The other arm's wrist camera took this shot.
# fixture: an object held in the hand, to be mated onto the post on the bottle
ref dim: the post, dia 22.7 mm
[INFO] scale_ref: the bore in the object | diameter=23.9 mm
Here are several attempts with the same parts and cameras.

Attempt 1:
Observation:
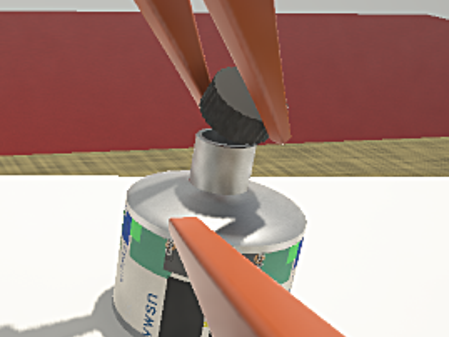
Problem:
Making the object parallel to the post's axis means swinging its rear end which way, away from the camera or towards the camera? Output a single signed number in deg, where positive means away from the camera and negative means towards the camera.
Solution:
+21
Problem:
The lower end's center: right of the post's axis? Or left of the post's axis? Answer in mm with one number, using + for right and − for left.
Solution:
+2
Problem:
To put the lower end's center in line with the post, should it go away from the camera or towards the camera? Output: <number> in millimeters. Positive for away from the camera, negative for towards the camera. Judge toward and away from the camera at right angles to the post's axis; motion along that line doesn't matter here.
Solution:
-2
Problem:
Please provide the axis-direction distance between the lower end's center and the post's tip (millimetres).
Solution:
8

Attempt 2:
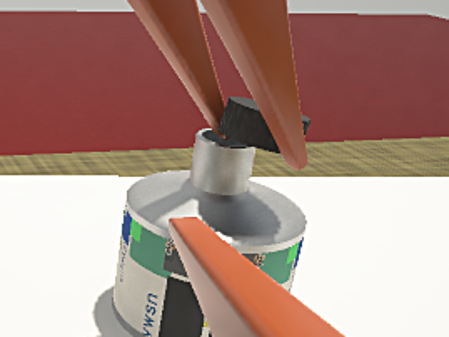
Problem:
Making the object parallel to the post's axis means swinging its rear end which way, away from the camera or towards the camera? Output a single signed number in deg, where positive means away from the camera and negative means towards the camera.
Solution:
-8
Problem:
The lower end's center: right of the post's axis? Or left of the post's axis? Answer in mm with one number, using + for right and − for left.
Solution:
+11
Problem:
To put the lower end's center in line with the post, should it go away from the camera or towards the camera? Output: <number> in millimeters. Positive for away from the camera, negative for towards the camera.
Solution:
+10
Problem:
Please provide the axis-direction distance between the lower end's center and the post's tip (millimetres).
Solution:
3

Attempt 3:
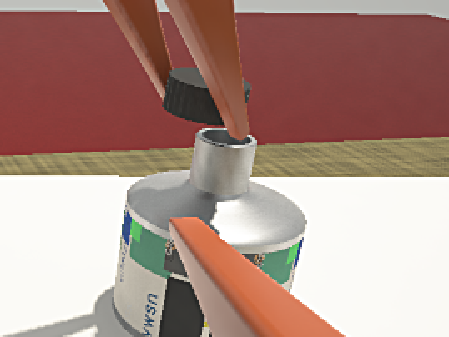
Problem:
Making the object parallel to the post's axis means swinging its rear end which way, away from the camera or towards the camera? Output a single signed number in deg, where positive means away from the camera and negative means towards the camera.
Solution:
0
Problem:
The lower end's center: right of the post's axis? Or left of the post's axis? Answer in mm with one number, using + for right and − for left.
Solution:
-10
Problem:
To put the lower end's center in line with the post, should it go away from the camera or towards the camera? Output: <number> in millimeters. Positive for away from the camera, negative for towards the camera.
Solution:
+12
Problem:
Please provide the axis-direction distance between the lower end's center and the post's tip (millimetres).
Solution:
12

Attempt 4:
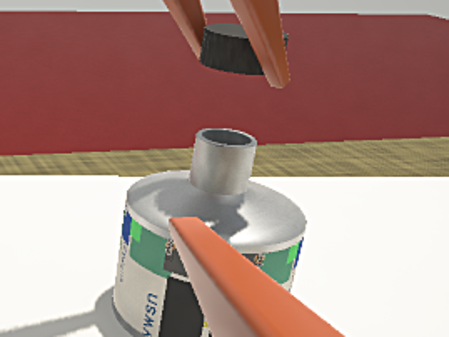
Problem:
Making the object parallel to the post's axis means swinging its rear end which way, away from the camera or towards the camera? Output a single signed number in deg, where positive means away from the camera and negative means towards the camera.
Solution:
0
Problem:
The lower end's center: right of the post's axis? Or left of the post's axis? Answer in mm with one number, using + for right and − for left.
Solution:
0
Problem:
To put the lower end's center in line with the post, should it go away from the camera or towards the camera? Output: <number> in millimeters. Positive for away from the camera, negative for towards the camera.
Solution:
0
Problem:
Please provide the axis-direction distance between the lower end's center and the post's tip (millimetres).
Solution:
28

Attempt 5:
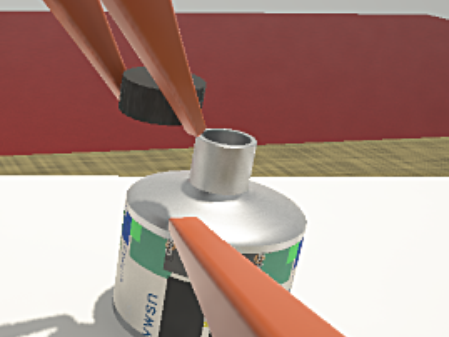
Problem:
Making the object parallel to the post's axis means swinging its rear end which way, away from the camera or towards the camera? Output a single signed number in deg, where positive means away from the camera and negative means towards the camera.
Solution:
+2
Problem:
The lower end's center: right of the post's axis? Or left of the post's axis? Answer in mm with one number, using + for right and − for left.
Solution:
-26
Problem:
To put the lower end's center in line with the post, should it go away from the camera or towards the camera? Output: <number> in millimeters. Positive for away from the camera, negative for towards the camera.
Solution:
+20
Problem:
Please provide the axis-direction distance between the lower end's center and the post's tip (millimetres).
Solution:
12

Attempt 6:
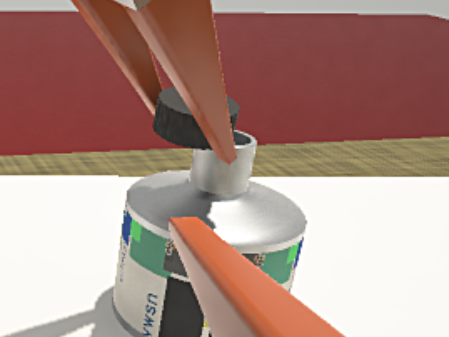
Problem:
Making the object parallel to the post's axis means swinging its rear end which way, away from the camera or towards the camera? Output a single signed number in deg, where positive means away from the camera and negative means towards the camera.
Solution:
+6
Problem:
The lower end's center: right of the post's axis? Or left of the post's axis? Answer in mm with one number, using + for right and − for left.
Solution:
-13
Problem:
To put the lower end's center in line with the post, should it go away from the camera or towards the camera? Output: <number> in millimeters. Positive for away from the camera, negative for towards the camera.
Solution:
+11
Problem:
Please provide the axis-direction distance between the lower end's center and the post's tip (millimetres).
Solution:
3

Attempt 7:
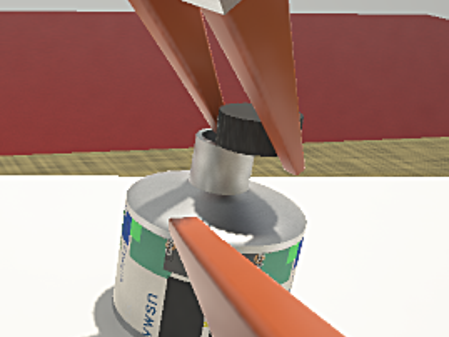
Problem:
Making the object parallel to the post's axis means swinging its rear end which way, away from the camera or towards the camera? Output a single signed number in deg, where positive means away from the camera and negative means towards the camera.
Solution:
-2
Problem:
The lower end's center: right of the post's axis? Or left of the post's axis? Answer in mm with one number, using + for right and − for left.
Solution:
+11
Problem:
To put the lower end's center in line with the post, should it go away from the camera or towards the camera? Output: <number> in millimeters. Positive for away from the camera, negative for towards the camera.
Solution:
+8
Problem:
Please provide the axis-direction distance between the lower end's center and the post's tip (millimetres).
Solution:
1
